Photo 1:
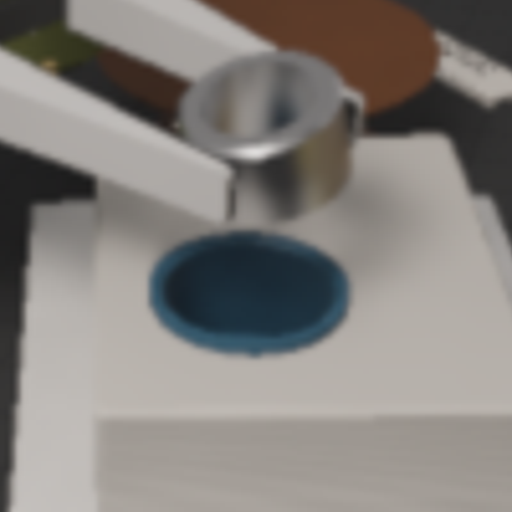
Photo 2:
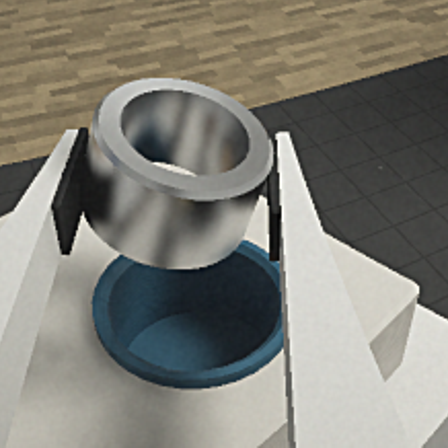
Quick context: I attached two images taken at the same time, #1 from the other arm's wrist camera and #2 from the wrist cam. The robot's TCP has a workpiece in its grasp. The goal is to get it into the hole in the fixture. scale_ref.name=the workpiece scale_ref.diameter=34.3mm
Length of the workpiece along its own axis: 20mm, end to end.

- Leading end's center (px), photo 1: (272, 171)
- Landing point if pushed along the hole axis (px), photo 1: (266, 278)
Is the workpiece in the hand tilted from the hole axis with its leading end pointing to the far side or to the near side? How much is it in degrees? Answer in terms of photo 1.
Far side, 10.6 deg
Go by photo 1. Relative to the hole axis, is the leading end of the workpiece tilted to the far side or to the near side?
Far side
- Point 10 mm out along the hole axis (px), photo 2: (190, 268)
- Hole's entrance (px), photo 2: (193, 298)
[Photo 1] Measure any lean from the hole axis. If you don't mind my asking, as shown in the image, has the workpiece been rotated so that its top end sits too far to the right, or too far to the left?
Its top end sits 11.7° too far to the left.
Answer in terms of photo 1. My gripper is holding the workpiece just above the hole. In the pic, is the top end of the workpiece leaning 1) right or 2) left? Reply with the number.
2
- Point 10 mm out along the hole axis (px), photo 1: (250, 246)
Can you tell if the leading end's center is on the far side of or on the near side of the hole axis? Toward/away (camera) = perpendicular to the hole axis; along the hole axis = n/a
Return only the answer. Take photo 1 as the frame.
Far side
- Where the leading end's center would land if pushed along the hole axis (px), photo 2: (173, 294)
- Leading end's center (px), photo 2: (164, 203)
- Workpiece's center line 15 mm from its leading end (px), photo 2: (180, 148)
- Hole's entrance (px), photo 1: (248, 284)
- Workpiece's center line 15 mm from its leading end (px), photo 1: (261, 116)
